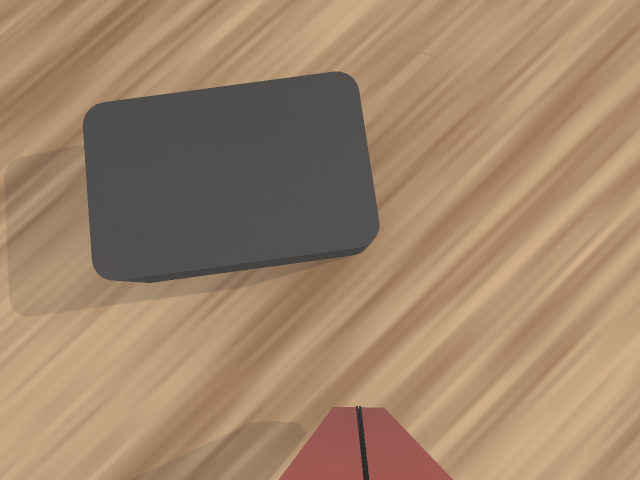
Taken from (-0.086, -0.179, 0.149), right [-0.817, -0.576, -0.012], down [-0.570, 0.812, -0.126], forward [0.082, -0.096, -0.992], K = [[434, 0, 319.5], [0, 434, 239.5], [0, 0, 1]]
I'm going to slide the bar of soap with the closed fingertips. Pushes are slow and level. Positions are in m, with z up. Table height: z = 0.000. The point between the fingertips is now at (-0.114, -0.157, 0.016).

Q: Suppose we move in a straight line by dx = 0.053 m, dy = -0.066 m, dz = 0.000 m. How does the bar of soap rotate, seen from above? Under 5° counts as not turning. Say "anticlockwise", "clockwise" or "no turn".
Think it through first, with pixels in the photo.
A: The push goes from (358, 412) to (338, 135).
In the photo, it goes mostly up.
The center of mass is at (236, 183).
The push's line passes right of the center of mass.
Pushing up, right of the center of mass, turns it counterclockwise.
Answer: anticlockwise

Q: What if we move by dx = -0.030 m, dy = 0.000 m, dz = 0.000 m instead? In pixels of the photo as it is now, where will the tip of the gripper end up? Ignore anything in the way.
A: (444, 475)

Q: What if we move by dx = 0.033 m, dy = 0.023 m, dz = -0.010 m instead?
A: (228, 403)
